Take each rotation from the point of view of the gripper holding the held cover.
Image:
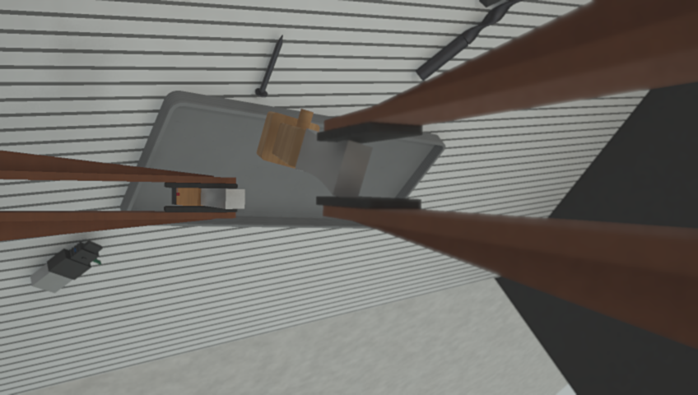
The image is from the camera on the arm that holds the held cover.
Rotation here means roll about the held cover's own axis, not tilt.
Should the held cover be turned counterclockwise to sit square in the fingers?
Yes

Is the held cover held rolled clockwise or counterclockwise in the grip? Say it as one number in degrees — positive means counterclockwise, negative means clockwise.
-14
